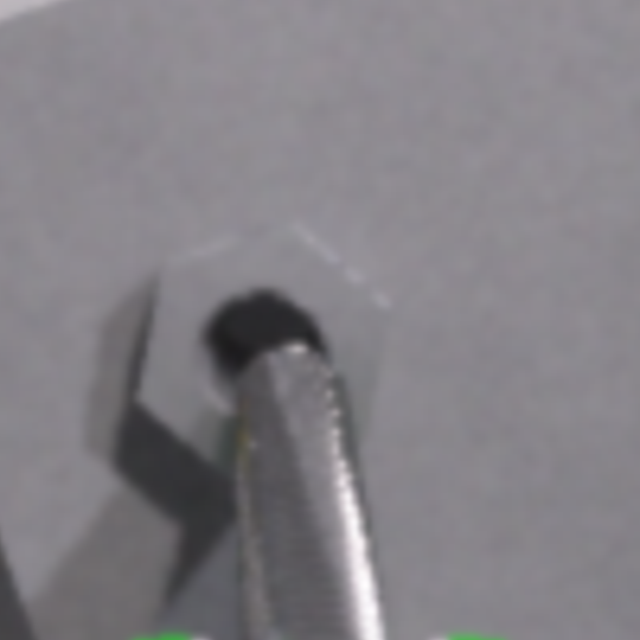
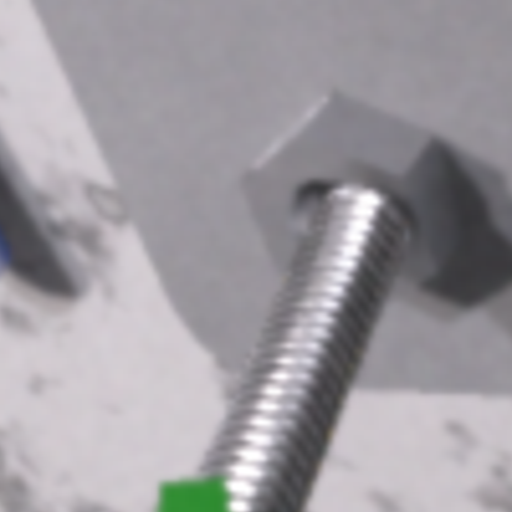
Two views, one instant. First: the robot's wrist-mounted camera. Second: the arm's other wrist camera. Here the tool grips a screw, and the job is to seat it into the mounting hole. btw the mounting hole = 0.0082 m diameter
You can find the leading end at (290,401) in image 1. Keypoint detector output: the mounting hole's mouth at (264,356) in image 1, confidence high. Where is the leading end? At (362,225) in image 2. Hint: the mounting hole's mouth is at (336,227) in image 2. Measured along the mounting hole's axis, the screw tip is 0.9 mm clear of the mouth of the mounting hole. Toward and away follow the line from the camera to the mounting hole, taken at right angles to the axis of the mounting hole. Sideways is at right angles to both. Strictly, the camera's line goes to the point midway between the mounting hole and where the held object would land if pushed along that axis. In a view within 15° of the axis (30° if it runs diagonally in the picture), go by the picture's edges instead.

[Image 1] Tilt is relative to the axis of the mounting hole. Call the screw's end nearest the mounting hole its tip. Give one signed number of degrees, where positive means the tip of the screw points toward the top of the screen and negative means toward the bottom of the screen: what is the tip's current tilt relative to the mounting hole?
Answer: 12.7
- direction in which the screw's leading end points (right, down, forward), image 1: [0.00, -0.33, 0.94]
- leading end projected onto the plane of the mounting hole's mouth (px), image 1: (290,398)
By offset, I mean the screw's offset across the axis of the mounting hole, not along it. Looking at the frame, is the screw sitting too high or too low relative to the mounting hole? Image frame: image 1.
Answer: Too low
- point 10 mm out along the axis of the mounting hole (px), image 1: (262,377)
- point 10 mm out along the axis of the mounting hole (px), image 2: (276,301)
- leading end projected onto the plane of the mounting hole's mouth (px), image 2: (367,218)
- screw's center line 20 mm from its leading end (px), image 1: (302,522)
